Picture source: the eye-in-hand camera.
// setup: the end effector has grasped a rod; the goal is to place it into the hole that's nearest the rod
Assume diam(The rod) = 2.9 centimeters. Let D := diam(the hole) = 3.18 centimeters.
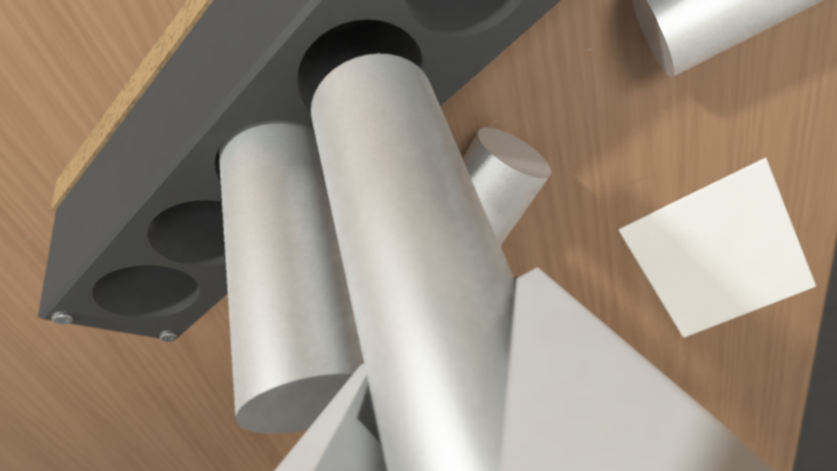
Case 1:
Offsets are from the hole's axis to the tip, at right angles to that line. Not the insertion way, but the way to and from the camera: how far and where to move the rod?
1 mm closer to the camera

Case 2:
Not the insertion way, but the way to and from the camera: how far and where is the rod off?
1 mm too far from the camera

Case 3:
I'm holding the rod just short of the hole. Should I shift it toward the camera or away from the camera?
I should shift it toward the camera.
